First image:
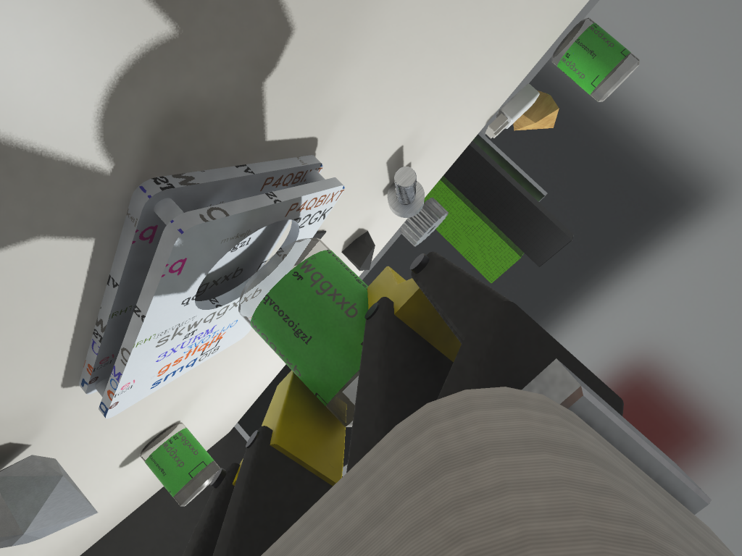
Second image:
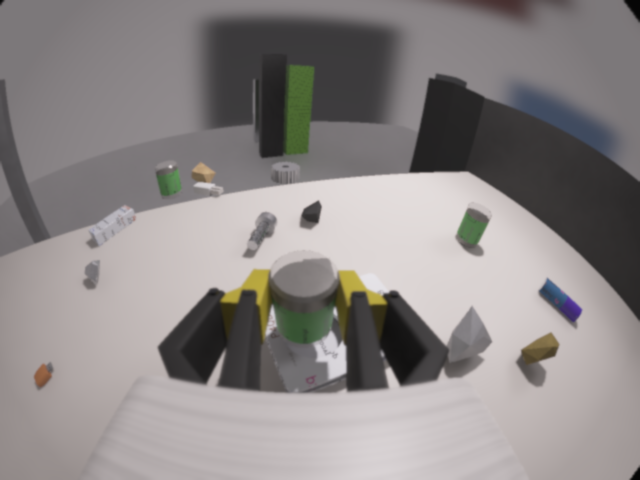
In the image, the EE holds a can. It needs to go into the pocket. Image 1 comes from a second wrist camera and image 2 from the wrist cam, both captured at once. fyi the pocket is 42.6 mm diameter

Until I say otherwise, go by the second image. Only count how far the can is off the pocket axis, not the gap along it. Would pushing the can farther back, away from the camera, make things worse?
No
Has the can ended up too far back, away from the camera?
No
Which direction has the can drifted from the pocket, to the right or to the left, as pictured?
It has drifted to the left.
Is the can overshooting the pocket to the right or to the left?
left
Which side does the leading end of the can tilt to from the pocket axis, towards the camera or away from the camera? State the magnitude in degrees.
2° away
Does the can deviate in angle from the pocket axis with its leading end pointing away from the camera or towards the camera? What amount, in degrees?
2° away
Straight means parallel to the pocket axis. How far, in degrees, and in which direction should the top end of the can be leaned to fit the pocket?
2° to the right
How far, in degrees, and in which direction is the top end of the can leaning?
2° to the left
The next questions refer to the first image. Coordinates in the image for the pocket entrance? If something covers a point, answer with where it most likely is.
(250, 265)
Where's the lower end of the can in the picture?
(278, 273)
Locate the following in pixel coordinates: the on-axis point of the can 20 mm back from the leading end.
(321, 317)
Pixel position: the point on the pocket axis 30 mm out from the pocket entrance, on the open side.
(311, 331)
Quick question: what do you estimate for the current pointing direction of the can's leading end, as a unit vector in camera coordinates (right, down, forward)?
[-0.71, -0.69, 0.17]
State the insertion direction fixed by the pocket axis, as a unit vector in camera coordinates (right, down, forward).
[-0.69, -0.71, 0.13]
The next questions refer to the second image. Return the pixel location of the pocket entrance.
(312, 329)
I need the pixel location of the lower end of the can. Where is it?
(303, 325)
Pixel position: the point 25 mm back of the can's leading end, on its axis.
(303, 302)
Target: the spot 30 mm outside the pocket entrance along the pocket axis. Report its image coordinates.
(316, 303)
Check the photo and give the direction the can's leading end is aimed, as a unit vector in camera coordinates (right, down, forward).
[-0.03, 0.76, 0.65]
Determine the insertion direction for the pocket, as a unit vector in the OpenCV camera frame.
[-0.07, 0.78, 0.62]
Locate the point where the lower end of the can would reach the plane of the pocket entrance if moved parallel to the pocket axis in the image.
(303, 332)
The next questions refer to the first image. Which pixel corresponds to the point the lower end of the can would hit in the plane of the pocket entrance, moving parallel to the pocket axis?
(259, 252)
